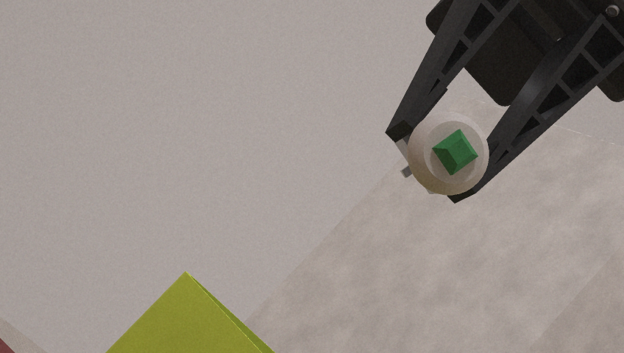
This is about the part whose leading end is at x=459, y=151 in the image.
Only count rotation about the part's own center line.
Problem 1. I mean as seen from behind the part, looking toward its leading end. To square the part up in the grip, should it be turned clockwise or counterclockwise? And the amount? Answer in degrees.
11° clockwise
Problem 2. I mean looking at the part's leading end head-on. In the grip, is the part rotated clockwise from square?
Yes
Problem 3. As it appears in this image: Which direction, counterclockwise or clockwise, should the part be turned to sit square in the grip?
Counterclockwise
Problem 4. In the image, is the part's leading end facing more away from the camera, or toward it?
Toward
